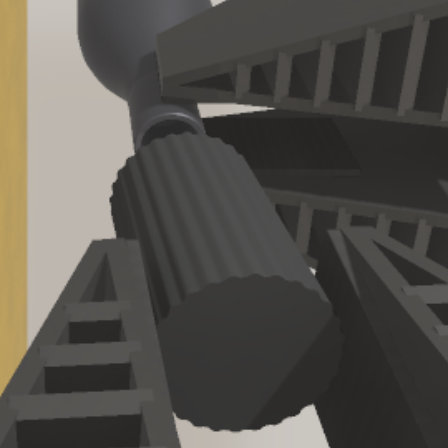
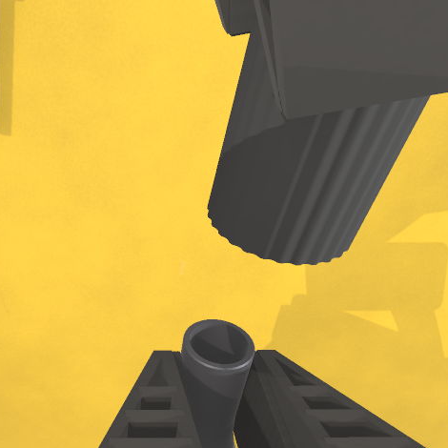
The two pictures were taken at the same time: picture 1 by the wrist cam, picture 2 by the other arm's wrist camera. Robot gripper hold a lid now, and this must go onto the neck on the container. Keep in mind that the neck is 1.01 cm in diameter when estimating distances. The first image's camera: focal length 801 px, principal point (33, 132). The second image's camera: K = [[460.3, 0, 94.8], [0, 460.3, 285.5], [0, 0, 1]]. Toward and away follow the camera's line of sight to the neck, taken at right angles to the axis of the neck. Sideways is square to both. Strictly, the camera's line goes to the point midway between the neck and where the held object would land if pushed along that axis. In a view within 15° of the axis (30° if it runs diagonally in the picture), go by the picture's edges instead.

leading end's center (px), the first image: (182, 198)
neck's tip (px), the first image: (170, 146)
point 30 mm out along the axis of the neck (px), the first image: (199, 281)
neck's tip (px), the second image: (218, 342)
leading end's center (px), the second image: (277, 219)
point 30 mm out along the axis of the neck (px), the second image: (266, 137)
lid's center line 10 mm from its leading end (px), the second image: (307, 139)
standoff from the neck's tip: 20 mm
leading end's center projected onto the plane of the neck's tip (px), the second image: (244, 338)
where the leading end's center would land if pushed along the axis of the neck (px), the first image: (165, 121)
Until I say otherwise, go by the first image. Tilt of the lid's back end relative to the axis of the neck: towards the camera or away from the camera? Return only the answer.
towards
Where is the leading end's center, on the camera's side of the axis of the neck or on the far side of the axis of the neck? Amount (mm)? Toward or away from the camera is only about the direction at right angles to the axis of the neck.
4 mm to the camera's side
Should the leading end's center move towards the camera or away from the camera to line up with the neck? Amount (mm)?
4 mm away
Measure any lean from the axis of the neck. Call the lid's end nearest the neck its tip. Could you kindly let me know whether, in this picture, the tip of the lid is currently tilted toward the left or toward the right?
The tip is tilted toward the left.
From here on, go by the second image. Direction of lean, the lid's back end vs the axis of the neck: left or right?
right
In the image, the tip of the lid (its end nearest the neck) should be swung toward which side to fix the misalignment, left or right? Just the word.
right
